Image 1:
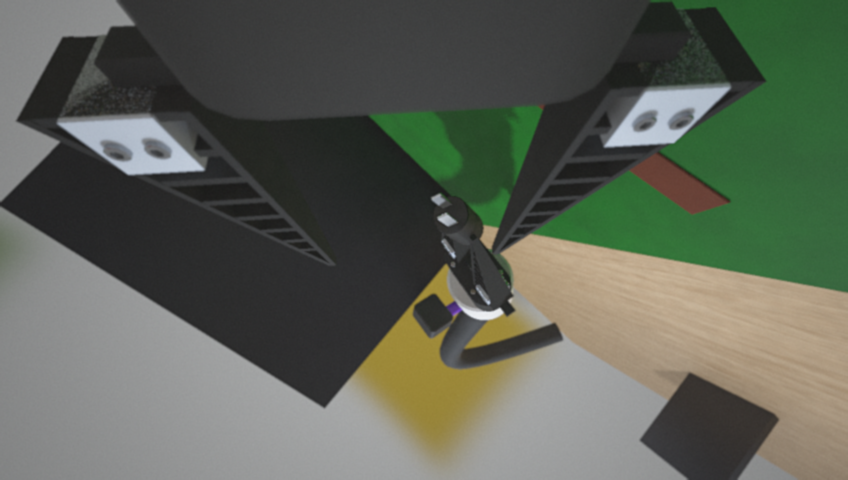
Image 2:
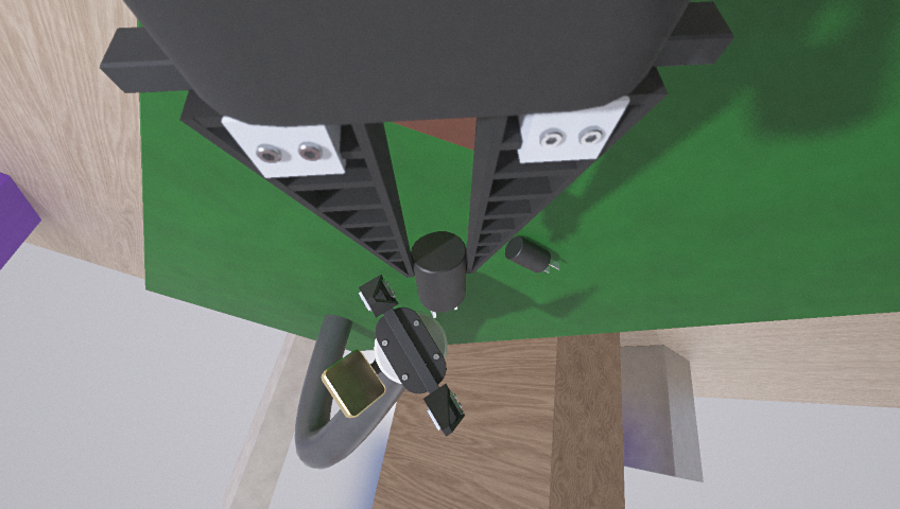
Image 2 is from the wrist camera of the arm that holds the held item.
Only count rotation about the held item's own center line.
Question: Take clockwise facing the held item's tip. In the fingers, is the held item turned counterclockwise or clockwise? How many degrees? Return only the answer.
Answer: 18.9 degrees clockwise
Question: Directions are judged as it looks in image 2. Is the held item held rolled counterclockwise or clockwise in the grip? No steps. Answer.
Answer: counterclockwise
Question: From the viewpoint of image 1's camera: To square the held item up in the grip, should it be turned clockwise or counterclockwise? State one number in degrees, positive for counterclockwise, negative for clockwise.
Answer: 18.9
